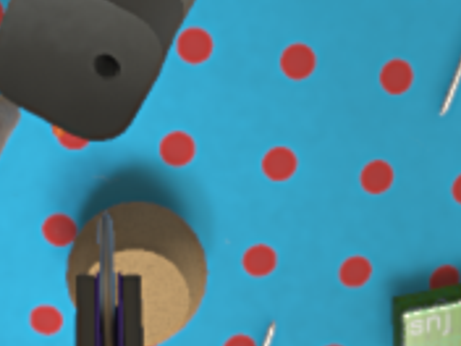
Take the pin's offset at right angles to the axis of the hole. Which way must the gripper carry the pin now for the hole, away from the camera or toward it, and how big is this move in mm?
Toward the camera, 19 mm.
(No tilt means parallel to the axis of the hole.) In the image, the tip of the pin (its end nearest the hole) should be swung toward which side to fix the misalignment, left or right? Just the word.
right
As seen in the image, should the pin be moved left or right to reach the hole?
Left
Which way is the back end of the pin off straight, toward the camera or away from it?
Toward the camera, by 8°.
